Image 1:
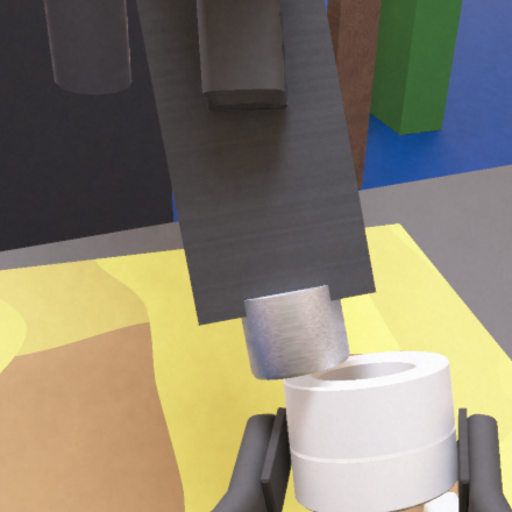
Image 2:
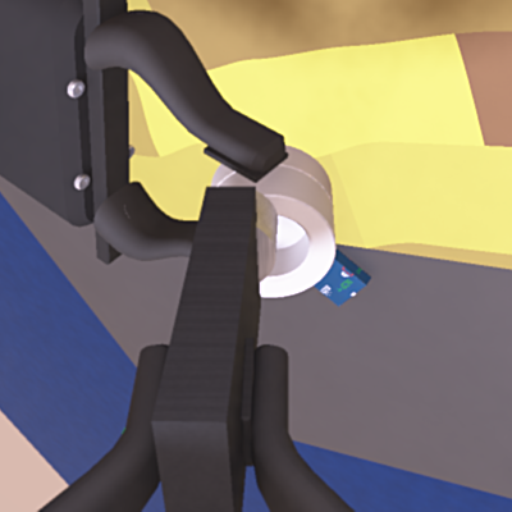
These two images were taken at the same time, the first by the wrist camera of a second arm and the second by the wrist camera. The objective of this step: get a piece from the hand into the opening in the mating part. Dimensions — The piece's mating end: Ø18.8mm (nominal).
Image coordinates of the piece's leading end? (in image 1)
(302, 366)

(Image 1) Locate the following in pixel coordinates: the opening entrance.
(366, 367)

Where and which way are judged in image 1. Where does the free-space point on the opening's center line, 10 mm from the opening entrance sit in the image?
(362, 319)

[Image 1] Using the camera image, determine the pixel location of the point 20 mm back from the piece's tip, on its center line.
(283, 263)

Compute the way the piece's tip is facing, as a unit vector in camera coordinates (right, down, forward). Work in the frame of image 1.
[0.17, 0.98, 0.06]

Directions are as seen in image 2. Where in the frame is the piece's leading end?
(239, 218)

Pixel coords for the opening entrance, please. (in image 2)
(268, 249)

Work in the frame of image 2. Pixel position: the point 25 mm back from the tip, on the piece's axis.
(229, 284)

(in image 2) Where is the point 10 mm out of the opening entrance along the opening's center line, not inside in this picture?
(267, 276)

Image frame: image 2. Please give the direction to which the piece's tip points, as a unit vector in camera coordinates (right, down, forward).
[0.05, -0.50, 0.87]

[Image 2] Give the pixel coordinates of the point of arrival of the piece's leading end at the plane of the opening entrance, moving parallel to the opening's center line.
(240, 210)

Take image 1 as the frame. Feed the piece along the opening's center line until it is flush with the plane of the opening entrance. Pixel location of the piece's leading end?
(303, 382)

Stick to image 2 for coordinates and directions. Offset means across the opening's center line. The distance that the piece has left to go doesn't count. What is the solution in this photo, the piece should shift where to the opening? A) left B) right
B

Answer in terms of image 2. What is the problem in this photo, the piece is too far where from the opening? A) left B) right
A

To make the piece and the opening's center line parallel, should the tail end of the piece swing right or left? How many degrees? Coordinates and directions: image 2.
2 degrees right

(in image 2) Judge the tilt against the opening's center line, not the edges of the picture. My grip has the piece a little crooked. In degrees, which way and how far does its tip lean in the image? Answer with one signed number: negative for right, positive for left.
-2°

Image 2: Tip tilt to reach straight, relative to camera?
4° toward the camera.

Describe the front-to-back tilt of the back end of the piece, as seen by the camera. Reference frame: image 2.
Leaning toward the camera

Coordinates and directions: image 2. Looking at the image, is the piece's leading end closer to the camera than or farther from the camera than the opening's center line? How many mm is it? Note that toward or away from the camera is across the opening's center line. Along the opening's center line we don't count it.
11.6 mm closer
